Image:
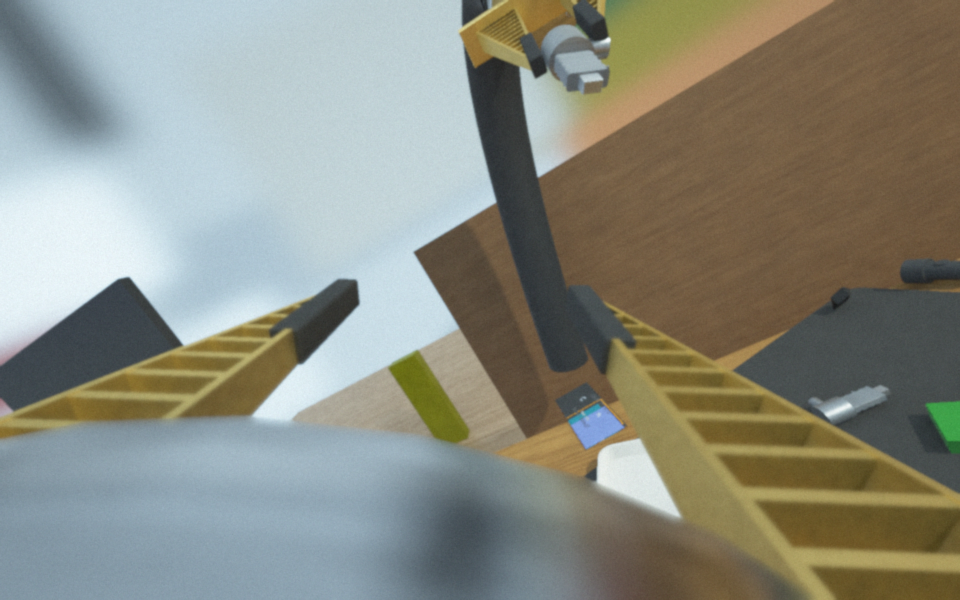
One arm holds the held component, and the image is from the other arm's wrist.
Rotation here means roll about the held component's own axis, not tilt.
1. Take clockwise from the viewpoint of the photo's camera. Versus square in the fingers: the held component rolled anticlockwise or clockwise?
clockwise
